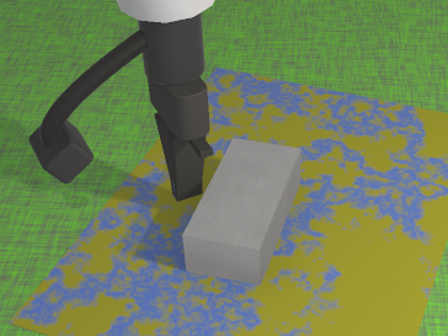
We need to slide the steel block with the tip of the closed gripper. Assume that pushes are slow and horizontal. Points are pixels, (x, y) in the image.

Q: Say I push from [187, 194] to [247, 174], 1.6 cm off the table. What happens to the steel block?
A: It slides, and turns clockwise by about 25° (seen from above).
